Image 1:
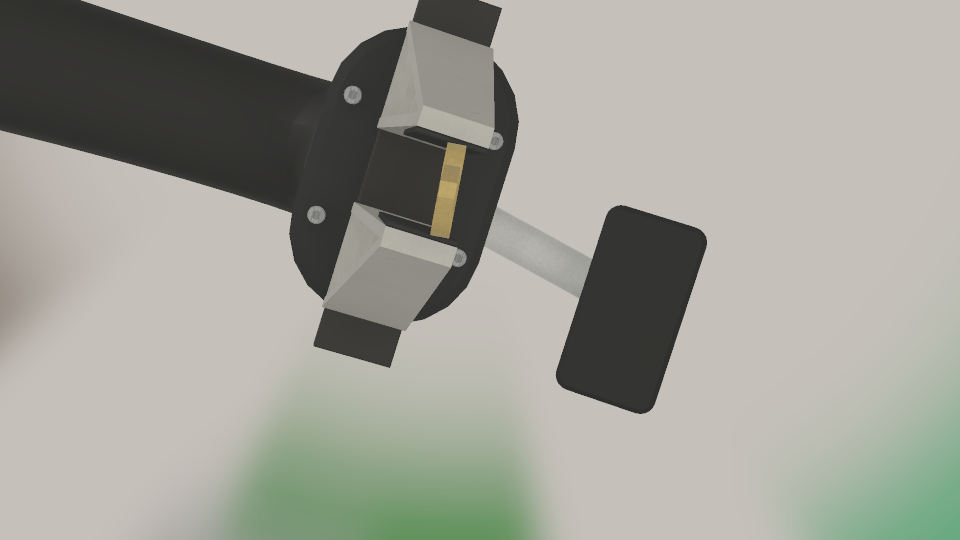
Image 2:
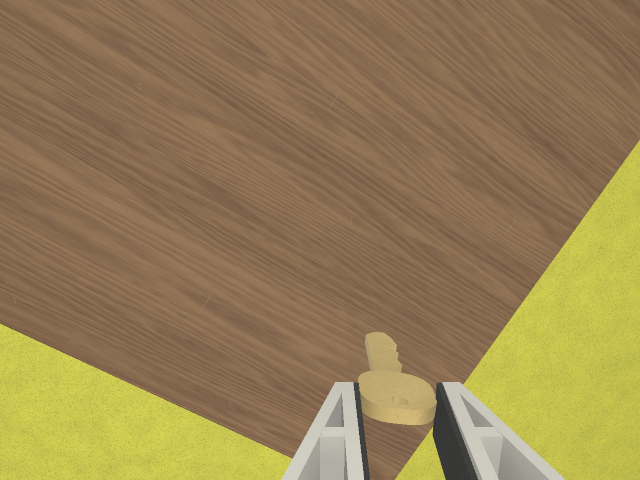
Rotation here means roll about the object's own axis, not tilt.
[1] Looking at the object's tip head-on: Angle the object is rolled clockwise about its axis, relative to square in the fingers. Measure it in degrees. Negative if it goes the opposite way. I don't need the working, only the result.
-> -7
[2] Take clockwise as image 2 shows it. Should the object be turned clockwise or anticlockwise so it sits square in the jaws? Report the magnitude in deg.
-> 7 degrees anticlockwise
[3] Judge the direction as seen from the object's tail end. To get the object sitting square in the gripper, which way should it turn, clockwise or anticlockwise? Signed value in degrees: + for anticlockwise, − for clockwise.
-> 7
